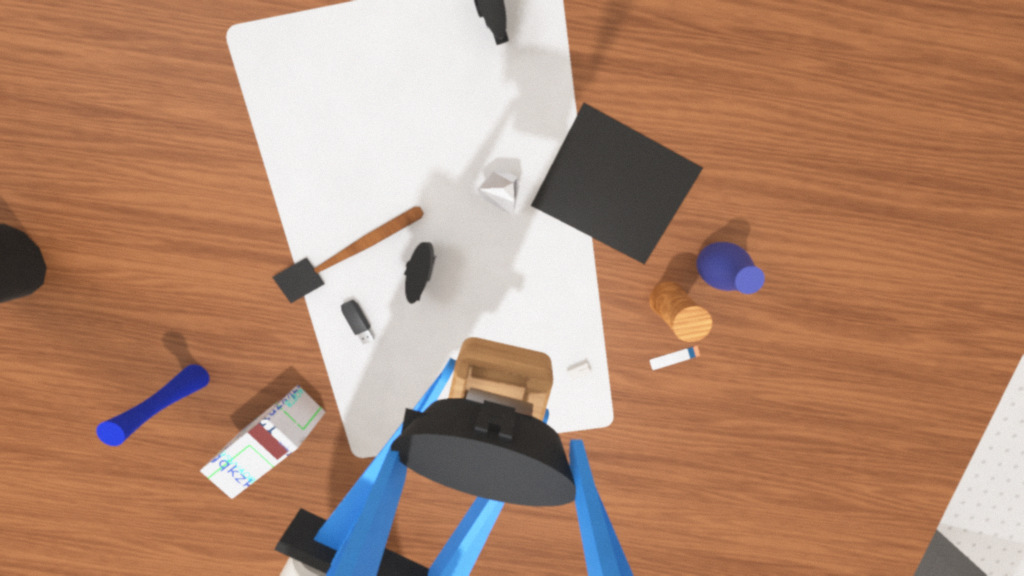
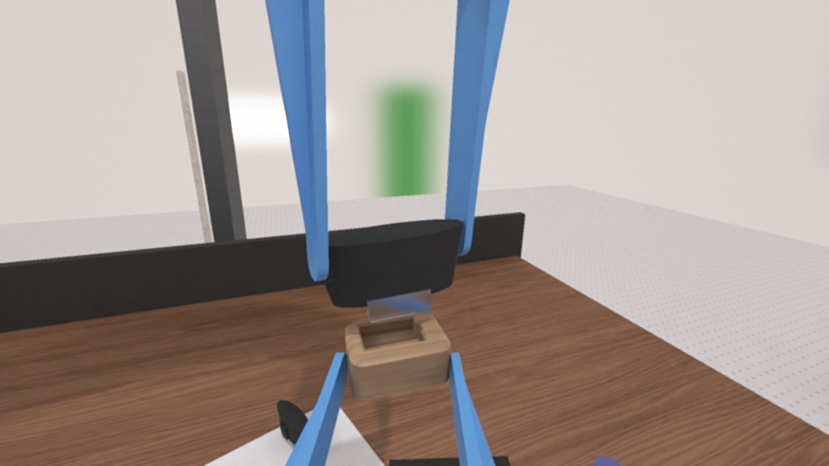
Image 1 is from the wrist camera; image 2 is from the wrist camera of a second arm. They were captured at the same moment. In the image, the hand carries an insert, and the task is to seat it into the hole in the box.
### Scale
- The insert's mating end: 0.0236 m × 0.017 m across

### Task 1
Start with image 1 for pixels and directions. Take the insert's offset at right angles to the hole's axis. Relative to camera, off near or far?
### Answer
Far
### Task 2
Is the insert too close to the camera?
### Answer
No.
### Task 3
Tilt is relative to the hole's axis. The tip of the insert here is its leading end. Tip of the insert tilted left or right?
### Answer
Right
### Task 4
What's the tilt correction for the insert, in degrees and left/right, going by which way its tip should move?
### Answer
3° left
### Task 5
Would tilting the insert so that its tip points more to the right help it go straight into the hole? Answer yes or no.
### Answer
no
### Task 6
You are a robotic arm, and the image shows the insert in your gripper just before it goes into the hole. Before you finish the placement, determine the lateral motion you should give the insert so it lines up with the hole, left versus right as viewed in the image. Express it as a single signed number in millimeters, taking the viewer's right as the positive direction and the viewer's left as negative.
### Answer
-1.8 mm
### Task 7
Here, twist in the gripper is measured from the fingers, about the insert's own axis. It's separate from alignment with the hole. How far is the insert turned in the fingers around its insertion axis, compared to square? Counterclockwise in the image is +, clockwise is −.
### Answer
-14°
